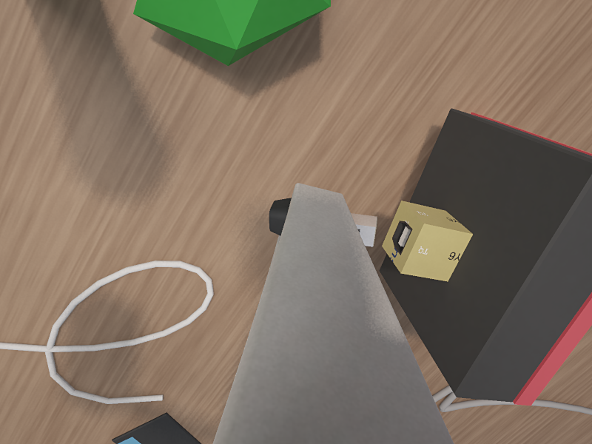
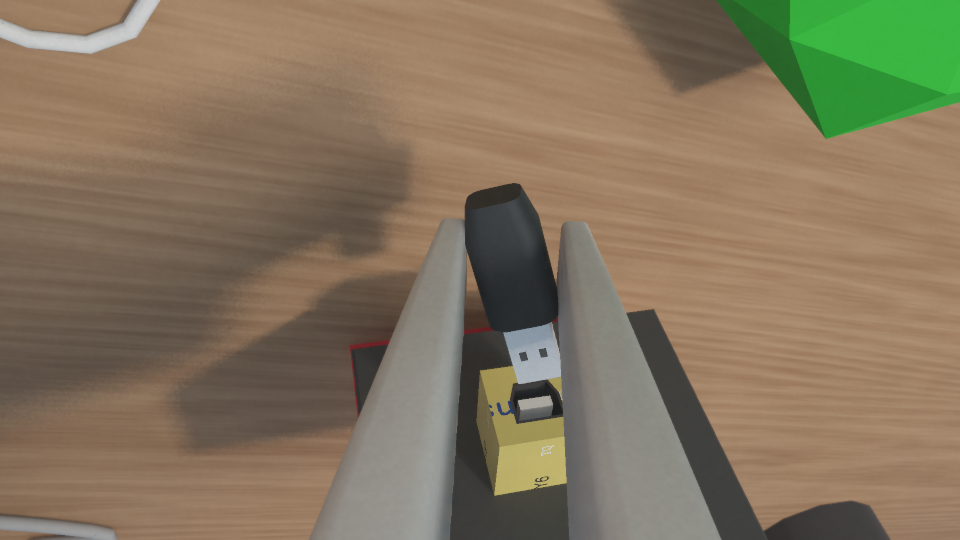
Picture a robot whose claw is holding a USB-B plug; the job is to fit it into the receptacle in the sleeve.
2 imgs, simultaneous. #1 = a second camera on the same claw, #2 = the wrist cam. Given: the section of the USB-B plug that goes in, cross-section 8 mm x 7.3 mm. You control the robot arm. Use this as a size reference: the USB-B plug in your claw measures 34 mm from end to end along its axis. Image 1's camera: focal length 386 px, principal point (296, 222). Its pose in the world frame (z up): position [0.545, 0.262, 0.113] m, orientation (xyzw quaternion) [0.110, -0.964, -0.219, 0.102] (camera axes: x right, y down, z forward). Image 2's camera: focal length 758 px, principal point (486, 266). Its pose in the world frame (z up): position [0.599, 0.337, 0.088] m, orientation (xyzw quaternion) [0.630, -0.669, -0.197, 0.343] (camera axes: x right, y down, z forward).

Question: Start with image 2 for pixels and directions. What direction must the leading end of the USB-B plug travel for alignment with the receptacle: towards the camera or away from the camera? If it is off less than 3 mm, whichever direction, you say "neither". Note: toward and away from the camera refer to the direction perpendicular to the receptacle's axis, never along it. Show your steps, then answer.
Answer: Image 2: tip at (540, 369), receptacle at (535, 400)
Image 1: tip at (375, 230), receptacle at (401, 235)
Let g be the gap along the axis, d the offset away from image 2's camera, and s the offset to the right in image 2
s ≈ 0.0 mm
In image 2 it looks 5.5 mm out along the axis: 0.59 g + 0.81 d = 5.5
In image 1 it looks 8.0 mm out along the axis: 0.87 g + 0.35 d - 0.36 s = 8.0
Solving: g = 9.1 mm, d = 0.1 mm
So: neither

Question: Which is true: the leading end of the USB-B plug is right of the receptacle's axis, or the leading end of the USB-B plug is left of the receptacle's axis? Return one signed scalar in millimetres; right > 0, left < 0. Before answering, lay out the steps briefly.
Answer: Tip at (540, 369), receptacle at (535, 400)
Gap along the axis ≈ 9.2 mm
Pushed straight in, it lands at (536, 399)
Its miss has a component of 0.0 px right
Scale that way ≈ 5.31 px/mm
Offset = 0.0 / 5.31 = 0.0 mm
So: 0.0

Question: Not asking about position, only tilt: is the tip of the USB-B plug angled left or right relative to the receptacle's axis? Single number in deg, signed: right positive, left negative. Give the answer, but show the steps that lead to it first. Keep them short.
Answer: Tip at (540, 369)
30 mm back along its center line: (499, 220)
If it were straight, that would be at (560, 249)
The difference has a component of 66.2 px left
At about 6.31 px/mm, that's 66.2 / 6.31 = 10.5 mm
Its tail end leans asin(10.5 / 30) = 20° that way, so its tip points right
So: 20

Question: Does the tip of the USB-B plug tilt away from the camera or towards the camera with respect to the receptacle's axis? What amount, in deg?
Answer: Towards, 16 deg

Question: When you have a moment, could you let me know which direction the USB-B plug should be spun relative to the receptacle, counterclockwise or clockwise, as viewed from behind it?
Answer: Counterclockwise

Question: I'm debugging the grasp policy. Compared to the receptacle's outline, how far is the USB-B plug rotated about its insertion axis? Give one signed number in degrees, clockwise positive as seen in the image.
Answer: 14°

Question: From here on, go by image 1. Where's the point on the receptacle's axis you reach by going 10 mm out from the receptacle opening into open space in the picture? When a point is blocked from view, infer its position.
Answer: (373, 230)

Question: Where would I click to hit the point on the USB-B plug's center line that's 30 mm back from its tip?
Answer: (285, 217)

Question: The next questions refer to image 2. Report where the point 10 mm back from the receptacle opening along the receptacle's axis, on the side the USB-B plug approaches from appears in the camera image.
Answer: (541, 367)

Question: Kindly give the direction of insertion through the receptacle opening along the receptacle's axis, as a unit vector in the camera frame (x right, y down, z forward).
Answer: [-0.05, 0.71, 0.70]

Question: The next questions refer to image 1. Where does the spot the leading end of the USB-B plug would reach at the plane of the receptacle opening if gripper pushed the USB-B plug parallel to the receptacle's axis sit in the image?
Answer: (400, 235)

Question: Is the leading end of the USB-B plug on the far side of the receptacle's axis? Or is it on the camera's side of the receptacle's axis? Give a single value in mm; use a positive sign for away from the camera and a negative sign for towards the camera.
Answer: 0.1
